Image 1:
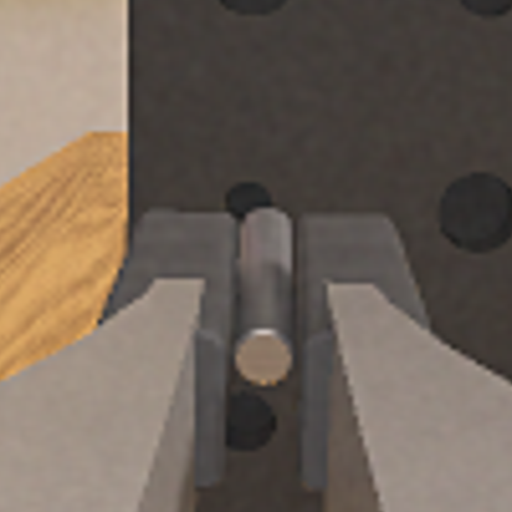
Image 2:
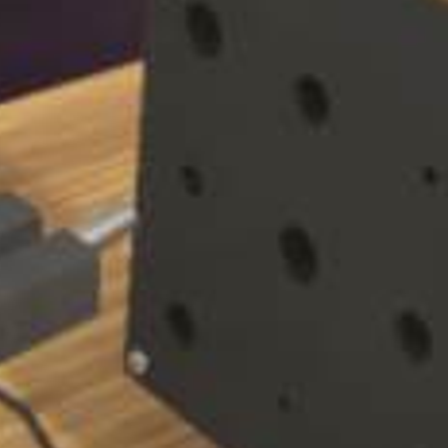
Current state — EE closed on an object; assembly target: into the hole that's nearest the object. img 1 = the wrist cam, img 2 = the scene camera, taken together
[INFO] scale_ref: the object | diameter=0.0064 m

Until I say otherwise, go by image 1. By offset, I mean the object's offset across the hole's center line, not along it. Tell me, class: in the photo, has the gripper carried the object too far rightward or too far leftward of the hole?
It has carried it too far rightward.
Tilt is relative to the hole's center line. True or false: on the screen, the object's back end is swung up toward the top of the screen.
False
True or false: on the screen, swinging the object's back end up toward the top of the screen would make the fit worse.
False
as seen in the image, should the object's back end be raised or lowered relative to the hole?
it should be raised.
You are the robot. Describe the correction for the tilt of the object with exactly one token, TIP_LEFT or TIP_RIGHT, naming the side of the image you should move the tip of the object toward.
TIP_RIGHT
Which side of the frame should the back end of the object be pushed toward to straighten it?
Left
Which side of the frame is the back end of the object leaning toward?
Right
